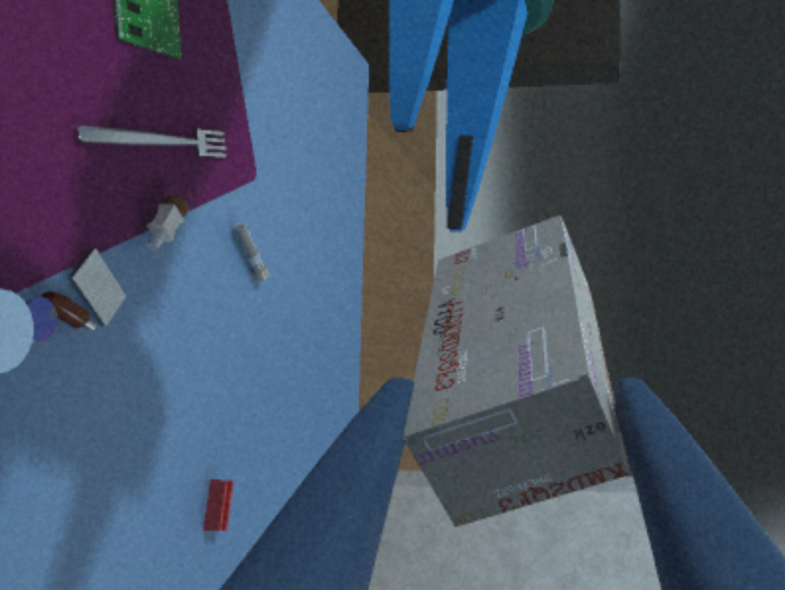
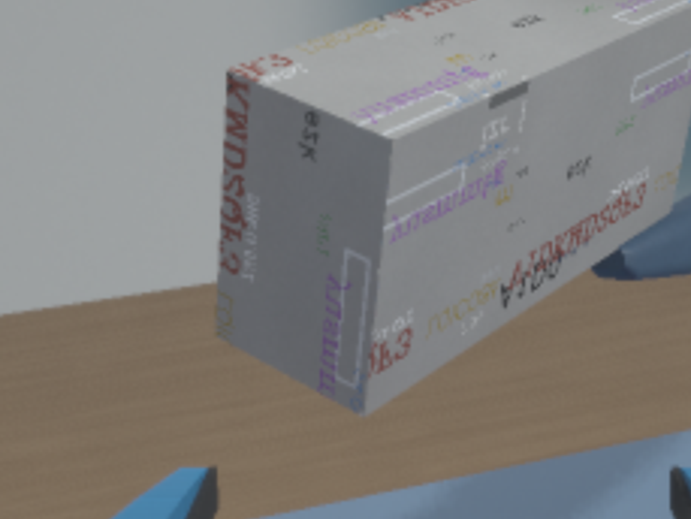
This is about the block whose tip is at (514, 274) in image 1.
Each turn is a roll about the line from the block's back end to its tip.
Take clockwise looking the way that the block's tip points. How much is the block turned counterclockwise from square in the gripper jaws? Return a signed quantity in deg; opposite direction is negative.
+21.5
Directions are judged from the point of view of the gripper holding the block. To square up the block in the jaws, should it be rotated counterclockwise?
No
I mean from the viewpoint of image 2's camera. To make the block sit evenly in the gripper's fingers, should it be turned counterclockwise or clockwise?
Counterclockwise
